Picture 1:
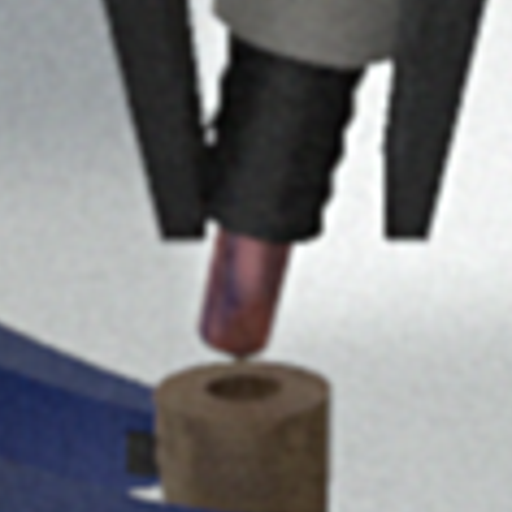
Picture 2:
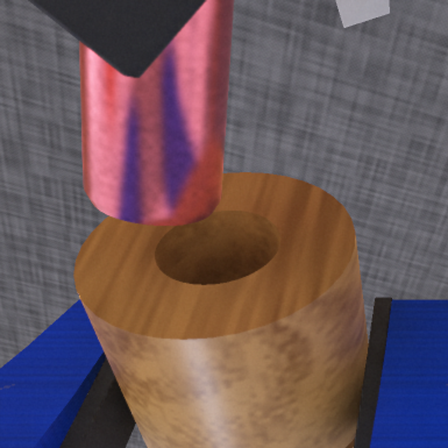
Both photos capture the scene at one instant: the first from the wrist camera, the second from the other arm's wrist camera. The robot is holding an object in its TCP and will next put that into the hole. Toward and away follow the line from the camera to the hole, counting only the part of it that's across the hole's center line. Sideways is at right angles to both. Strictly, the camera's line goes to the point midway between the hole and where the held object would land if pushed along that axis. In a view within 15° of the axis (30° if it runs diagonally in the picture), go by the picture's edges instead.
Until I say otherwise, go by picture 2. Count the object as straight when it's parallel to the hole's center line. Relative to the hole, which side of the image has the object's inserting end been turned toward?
Left
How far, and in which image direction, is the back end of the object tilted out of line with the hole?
16.9° to the right
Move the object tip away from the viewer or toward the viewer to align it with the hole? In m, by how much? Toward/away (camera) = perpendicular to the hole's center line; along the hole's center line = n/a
away, 0.0001 m
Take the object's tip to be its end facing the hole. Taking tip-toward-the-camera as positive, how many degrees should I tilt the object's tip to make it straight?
-8.1 degrees
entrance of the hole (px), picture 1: (243, 387)
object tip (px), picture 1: (232, 339)
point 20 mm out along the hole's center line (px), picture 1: (239, 245)
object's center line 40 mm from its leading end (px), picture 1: (297, 53)
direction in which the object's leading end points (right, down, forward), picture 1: [-0.23, 0.74, 0.63]
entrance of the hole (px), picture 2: (218, 245)
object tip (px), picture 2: (154, 201)
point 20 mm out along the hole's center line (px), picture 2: (159, 26)
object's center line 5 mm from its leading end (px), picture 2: (155, 144)
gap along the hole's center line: 0.0059 m
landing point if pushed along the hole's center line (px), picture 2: (172, 257)
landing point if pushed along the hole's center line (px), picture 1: (233, 378)
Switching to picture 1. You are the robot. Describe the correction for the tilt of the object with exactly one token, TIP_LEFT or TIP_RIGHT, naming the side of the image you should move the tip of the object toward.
TIP_RIGHT
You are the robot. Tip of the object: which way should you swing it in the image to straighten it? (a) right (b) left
a
